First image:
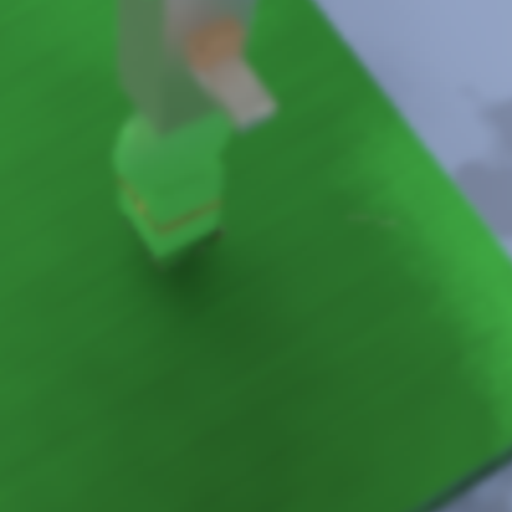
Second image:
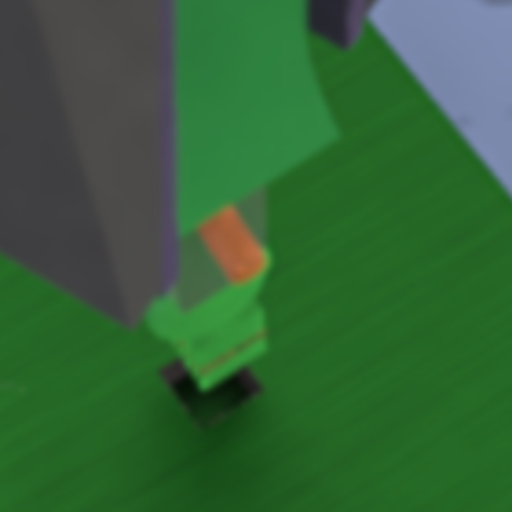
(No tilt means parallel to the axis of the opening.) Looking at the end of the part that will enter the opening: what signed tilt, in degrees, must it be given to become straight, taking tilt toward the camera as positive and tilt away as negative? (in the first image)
-9.9°
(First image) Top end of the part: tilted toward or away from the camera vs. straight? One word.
away
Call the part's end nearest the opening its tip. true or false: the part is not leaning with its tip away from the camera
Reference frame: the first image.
true
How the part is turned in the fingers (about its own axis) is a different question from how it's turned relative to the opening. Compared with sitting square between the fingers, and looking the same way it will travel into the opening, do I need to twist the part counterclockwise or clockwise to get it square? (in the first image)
counterclockwise
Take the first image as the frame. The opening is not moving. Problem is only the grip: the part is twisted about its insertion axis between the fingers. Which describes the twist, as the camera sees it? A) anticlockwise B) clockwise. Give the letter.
B
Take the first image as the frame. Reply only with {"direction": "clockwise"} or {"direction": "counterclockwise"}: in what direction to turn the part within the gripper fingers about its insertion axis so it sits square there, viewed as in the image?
{"direction": "counterclockwise"}
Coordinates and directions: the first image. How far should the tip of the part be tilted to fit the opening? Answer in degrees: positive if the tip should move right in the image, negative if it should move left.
+4.5°
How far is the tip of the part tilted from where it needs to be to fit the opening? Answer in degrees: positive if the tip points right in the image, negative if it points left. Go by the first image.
-4.5°
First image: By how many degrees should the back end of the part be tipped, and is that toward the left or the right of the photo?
4.5°, toward the left.
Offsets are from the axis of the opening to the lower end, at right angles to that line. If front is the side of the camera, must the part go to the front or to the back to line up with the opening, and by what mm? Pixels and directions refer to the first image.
To the back, 1.2 mm.
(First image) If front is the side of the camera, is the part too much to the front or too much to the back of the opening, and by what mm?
Too much to the front, 1.2 mm.
